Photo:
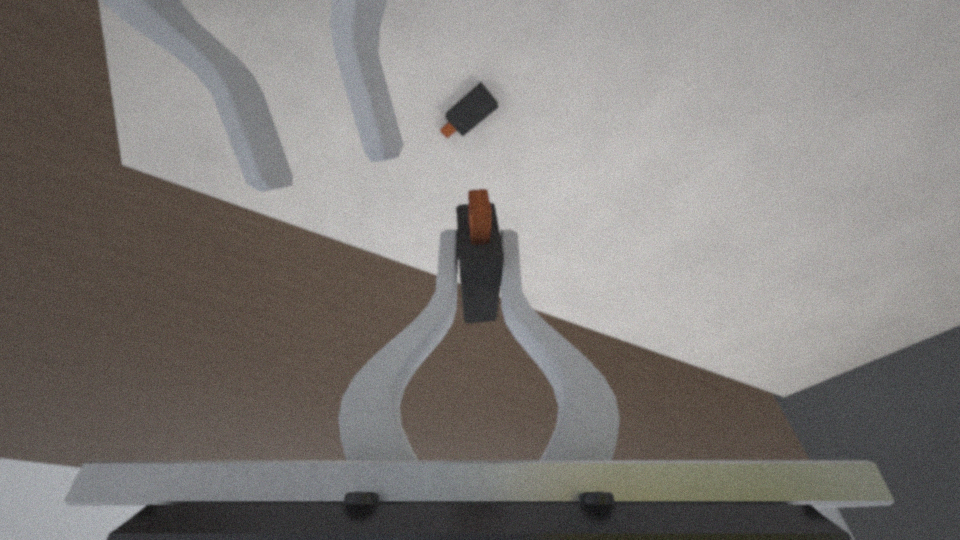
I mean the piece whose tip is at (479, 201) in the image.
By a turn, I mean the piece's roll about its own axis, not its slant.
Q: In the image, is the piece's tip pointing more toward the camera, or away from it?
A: Toward
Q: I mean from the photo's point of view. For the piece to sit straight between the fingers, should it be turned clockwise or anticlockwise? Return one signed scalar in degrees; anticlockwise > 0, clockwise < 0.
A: -6
